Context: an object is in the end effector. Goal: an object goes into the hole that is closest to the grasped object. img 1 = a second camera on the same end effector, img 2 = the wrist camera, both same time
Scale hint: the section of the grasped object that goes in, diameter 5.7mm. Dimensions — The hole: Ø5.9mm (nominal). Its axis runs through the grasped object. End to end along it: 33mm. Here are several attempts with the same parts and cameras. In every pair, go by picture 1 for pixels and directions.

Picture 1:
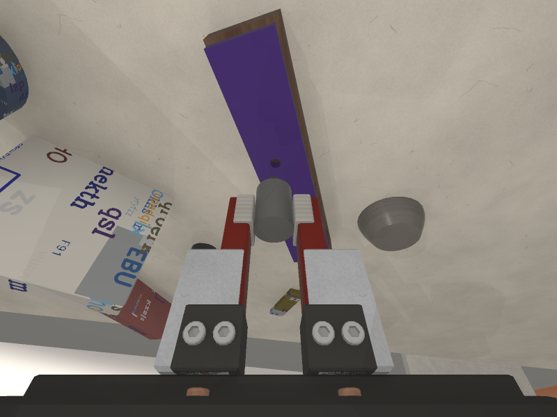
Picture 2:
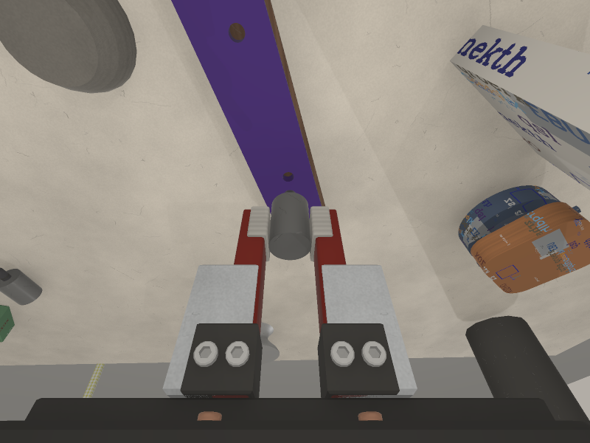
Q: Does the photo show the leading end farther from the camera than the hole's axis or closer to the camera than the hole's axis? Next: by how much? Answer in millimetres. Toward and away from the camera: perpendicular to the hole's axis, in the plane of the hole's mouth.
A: 0.1 mm closer

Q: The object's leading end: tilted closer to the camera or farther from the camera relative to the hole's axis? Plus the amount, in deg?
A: 1.5° farther

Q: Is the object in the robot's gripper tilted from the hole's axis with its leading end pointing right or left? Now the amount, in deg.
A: 3.4° left

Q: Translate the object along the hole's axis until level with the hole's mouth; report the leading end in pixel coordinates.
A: [275, 163]

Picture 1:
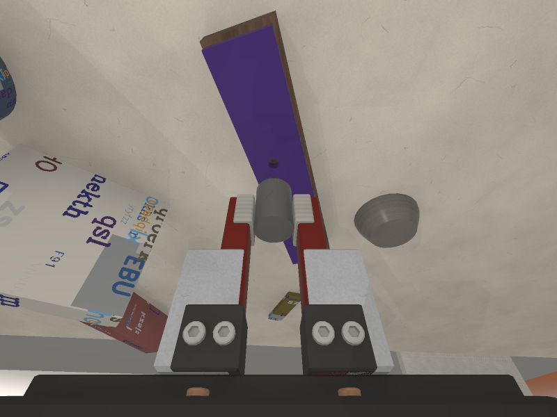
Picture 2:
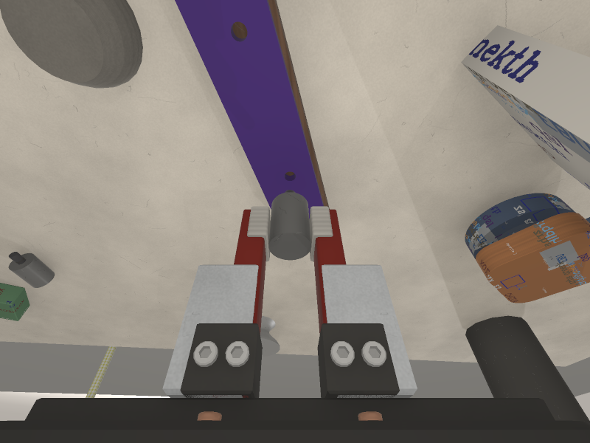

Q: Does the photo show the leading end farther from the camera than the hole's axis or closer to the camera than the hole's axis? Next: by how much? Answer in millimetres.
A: 0.0 mm

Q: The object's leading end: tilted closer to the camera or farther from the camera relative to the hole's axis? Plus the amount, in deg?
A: 0.1° farther

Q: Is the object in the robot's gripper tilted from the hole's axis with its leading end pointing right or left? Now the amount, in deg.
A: 0.0°

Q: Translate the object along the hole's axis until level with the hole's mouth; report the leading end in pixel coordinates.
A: [273, 164]
